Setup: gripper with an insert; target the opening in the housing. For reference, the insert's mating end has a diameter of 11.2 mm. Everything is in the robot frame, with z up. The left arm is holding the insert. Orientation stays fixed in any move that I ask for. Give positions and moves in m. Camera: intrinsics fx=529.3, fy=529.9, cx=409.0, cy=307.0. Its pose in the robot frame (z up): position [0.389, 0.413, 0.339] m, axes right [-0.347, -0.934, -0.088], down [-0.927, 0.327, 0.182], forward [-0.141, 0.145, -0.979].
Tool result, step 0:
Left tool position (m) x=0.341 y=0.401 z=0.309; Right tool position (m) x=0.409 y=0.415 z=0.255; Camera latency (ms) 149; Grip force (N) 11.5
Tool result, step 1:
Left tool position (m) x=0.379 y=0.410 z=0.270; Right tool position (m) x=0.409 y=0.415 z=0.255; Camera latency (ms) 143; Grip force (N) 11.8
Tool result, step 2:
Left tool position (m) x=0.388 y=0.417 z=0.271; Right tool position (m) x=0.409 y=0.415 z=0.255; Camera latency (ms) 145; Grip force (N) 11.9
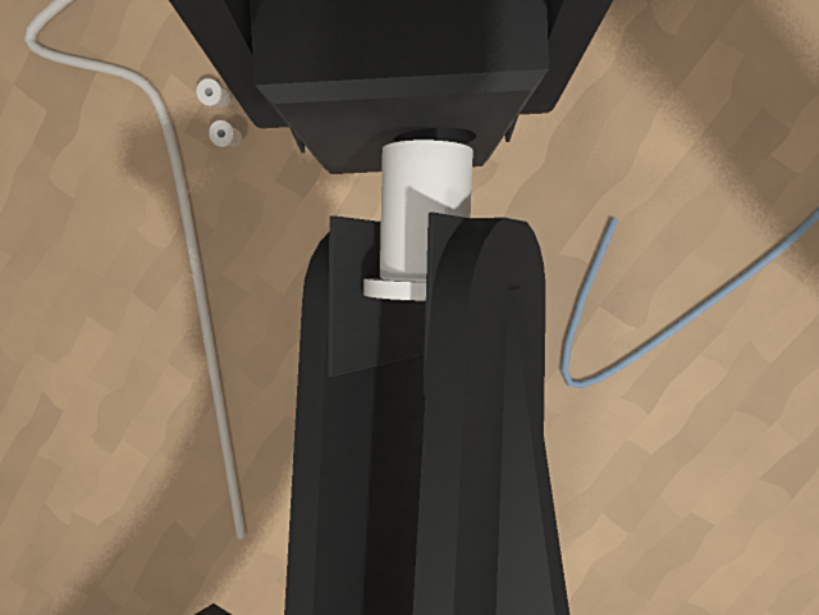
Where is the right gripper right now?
x=0.409 y=0.415 z=0.255
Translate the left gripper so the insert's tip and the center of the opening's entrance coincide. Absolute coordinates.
x=0.390 y=0.416 z=0.264
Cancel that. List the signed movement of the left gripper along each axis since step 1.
x=0.009 y=0.007 z=0.001
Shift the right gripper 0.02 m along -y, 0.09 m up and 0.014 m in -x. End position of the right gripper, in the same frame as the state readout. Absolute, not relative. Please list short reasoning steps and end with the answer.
Now at x=0.409 y=0.415 z=0.255
Move by x=-0.014 y=-0.020 z=0.090
x: 0.409 - 0.014 = 0.395
y: 0.415 - 0.020 = 0.395
z: 0.255 + 0.090 = 0.345
Final answer: x=0.395 y=0.395 z=0.345
